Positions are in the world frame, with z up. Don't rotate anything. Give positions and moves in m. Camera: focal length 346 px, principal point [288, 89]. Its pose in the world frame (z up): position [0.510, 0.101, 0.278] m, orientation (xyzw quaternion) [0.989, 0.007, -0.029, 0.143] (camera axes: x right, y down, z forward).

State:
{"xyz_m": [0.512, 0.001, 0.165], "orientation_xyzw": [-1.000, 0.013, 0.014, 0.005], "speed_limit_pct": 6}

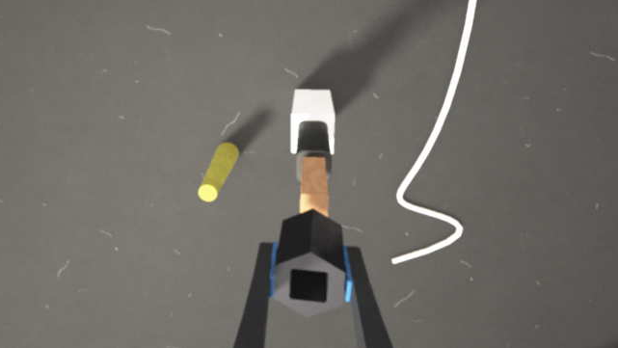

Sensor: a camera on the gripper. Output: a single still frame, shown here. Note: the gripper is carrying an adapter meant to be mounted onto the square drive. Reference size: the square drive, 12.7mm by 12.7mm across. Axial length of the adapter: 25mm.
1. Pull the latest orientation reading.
[-1.000, 0.013, 0.014, 0.005]

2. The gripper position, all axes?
[0.512, 0.001, 0.165]

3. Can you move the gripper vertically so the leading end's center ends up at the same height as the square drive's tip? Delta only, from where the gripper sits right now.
[0.000, 0.000, -0.016]

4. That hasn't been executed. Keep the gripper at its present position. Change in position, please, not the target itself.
[0.000, 0.000, 0.000]
